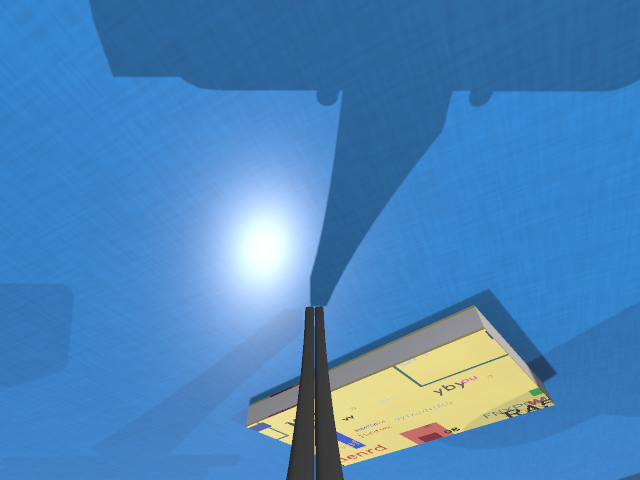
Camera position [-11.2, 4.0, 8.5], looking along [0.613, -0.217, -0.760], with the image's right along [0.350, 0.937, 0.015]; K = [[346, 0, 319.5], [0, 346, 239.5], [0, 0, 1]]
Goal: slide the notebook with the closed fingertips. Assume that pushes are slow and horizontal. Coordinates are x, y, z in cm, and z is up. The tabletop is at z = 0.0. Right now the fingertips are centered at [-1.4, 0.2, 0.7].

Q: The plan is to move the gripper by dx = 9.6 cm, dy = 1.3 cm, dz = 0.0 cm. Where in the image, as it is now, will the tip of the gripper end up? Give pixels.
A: [401, 415]

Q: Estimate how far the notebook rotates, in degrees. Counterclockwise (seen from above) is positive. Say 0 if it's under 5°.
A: 0
